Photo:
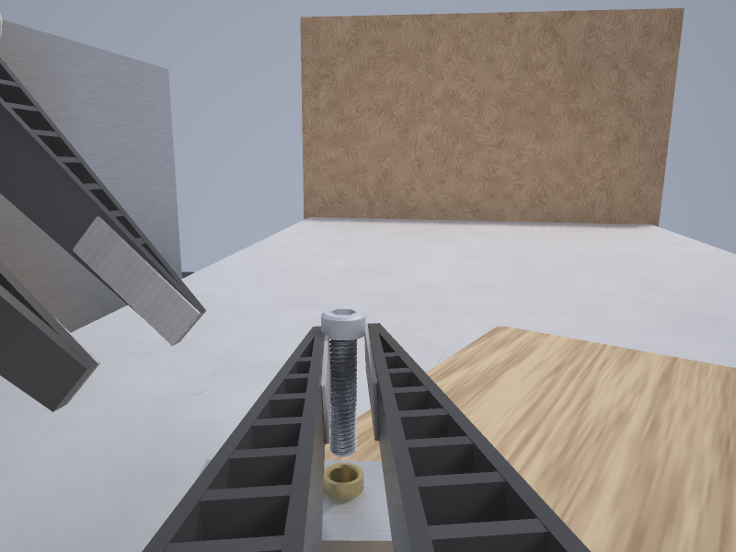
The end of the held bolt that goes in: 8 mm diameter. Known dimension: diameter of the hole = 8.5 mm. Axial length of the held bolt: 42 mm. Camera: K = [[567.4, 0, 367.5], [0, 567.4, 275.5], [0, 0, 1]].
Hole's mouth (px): (343,473)
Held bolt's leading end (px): (343,450)
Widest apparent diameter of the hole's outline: 29 px
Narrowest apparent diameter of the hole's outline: 16 px
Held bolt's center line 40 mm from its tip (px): (343,318)
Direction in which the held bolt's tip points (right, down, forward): [-0.01, 0.98, 0.21]
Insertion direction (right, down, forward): [-0.01, 0.98, 0.22]

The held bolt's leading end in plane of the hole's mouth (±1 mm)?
No
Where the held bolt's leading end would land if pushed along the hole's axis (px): (343,473)

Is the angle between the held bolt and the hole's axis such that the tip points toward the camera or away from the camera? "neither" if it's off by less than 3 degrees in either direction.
neither

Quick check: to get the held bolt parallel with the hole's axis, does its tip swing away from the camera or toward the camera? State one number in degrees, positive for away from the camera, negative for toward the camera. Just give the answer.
0

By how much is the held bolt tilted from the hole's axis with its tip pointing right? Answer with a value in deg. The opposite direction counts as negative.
0
